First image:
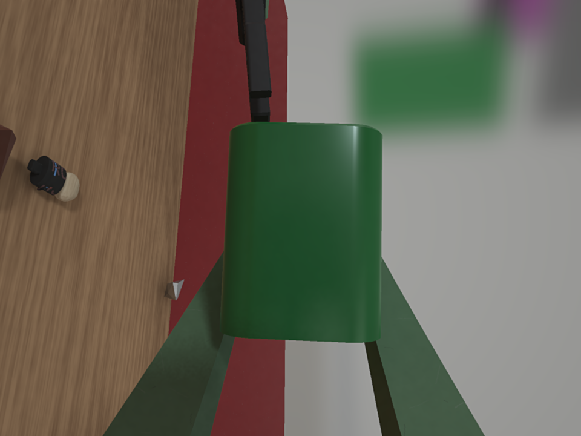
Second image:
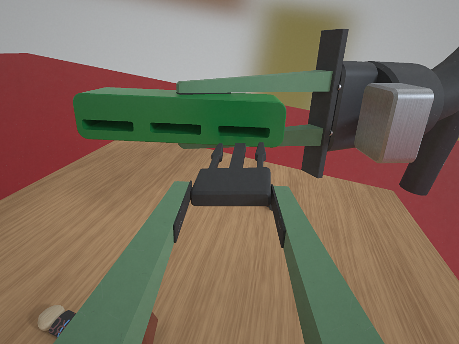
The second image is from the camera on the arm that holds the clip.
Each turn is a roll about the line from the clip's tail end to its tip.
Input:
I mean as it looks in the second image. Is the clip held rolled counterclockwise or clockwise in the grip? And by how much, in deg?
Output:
7° counterclockwise
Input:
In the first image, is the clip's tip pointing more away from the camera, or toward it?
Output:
Toward
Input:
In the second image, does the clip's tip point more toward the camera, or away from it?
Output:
Away
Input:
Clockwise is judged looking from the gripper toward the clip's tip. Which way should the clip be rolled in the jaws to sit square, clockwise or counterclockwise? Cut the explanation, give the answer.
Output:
Clockwise
